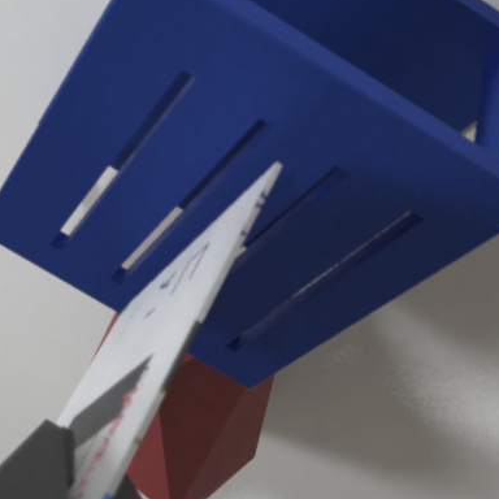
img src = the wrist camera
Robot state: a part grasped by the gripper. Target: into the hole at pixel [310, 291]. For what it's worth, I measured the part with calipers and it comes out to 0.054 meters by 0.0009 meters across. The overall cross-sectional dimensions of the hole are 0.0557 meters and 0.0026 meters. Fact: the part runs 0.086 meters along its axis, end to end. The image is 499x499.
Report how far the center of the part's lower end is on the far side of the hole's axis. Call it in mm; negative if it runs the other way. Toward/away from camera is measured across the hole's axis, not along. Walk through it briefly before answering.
Leading end at [191, 247], hole at [310, 291]
Gap along the axis ≈ 6.5 mm
Pushed straight in, it lands at [201, 220]
Its miss has a component of 37.3 px to the near side
Scale that way ≈ 3.61 px/mm
Offset = 37.3 / 3.61 = 10.3 mm
=> -10.3
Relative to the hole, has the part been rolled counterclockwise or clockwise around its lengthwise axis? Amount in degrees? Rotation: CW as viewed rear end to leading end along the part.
0 deg
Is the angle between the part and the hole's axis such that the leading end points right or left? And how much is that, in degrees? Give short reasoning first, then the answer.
Leading end at [191, 247]
30 mm back along its center line: [116, 381]
If it were straight, that would be at [136, 393]
The difference has a component of 22.7 px left
At about 6.66 px/mm, that's 22.7 / 6.66 = 3.4 mm
Its rear end leans asin(3.4 / 30) = 7° that way, so its leading end points right
=> 7 deg right
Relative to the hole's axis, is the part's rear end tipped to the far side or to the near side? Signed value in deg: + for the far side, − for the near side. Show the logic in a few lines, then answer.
If it were straight, the part would be seen about 51° from end-on
It's seen about 50° from end-on
Its rear end leans 51 - 50 = 1° to the near side, so its leading end points to the far side
=> -1
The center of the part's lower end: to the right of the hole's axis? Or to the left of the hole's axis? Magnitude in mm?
21.7 mm left
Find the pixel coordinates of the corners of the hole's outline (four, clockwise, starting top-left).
[224, 346], [410, 211], [424, 219], [235, 352]
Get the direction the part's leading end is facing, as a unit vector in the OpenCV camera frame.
[0.46, -0.67, 0.58]
